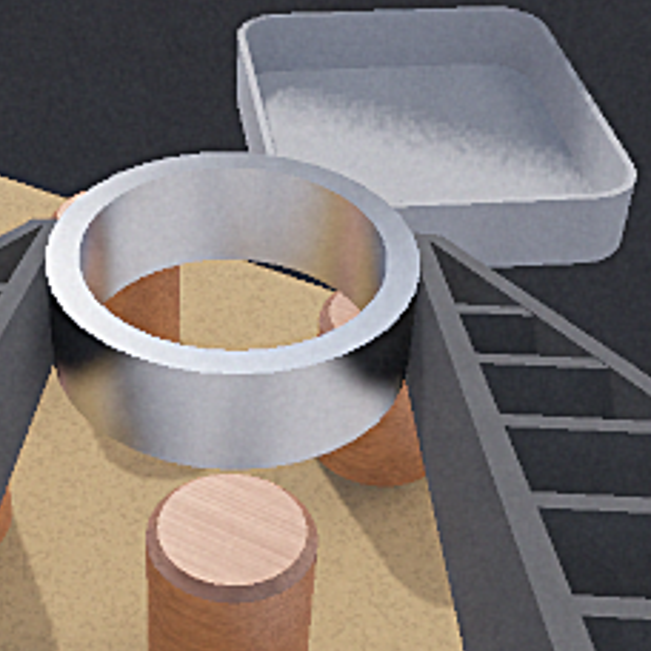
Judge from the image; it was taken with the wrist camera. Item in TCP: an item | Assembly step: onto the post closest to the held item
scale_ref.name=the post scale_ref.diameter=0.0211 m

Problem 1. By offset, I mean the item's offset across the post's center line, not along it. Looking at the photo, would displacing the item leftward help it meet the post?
No
